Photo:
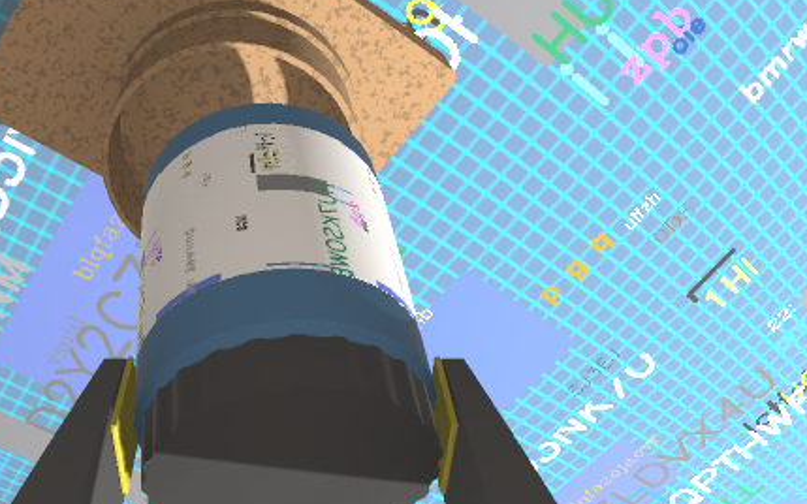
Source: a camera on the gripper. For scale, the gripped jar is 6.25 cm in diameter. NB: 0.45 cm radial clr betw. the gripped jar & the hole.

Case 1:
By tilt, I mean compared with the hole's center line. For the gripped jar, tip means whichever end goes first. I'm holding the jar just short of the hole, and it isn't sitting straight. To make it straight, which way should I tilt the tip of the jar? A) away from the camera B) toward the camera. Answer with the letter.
A
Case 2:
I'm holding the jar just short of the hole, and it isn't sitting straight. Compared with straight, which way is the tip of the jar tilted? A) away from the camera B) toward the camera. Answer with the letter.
B
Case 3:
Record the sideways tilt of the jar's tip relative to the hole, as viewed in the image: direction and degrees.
Left, 4°
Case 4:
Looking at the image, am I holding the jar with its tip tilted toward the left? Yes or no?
Yes
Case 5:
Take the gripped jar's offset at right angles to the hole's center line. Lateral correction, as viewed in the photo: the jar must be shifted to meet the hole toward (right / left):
Left
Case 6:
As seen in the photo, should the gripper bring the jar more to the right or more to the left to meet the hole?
It should bring it more to the left.
